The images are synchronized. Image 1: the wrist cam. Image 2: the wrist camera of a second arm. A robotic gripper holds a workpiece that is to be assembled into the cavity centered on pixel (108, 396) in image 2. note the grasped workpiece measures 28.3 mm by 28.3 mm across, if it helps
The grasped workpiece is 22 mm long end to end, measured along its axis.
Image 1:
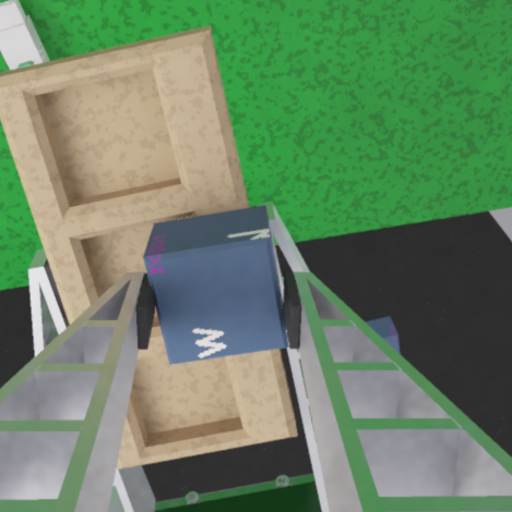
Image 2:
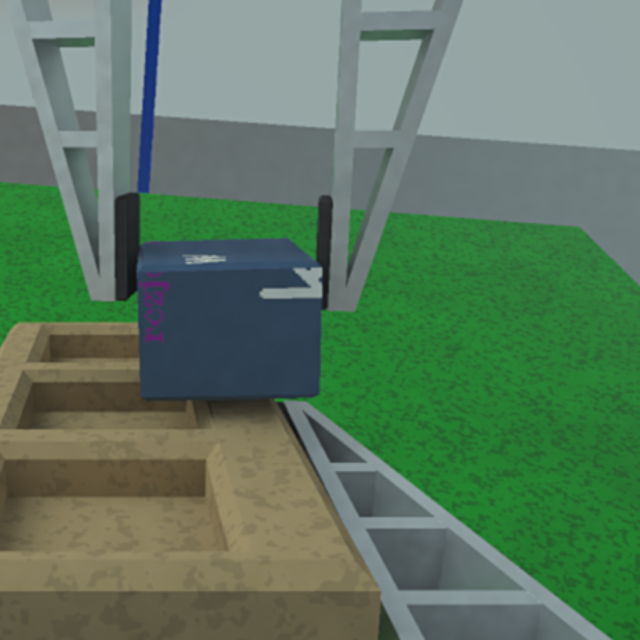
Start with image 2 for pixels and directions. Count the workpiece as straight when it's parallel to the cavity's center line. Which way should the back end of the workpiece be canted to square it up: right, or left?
It should be canted right.
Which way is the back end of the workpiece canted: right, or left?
It's canted left.
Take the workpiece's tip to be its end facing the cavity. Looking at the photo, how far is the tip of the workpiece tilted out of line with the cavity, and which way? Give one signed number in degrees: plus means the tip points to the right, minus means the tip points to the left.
1.8°
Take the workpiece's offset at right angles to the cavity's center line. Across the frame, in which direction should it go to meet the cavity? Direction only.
left
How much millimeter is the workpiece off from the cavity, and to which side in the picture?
20 mm to the right
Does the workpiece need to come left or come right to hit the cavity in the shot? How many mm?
Left, 20 mm
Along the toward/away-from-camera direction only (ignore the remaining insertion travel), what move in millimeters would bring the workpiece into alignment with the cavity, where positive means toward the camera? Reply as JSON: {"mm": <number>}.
{"mm": 3}
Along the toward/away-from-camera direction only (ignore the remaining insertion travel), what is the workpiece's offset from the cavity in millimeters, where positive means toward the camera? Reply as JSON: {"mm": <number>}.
{"mm": -3}
